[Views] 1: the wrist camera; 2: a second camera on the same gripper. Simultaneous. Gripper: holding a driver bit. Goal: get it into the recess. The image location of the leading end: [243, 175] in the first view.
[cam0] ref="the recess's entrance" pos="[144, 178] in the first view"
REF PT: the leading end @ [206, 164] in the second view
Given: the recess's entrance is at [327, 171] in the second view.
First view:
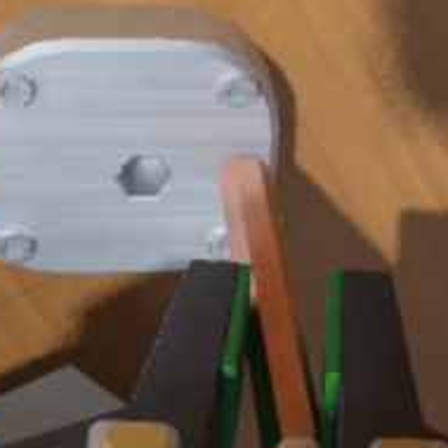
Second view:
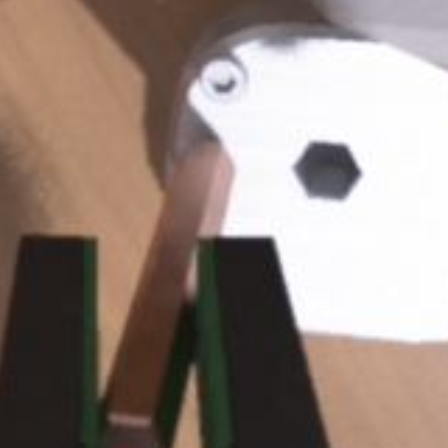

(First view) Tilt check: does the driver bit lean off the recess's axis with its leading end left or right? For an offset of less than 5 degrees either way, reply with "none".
none
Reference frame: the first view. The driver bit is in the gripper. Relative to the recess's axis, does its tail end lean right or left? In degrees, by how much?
0 degrees
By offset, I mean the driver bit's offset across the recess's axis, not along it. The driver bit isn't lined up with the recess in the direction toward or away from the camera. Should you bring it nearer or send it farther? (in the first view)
Nearer
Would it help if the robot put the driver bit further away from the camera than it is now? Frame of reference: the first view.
No
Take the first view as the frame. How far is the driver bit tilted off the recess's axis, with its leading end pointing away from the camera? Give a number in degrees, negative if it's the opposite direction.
0
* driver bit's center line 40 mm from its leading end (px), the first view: [284, 393]
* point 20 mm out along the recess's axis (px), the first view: [151, 276]
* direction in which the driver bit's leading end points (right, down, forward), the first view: [-0.18, -0.44, 0.88]
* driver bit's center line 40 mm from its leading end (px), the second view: [146, 384]
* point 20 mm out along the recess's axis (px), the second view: [317, 269]
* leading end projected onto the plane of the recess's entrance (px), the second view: [206, 163]
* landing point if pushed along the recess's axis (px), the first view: [243, 174]
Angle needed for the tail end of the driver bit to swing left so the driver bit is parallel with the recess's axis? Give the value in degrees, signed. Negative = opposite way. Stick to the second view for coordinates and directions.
0
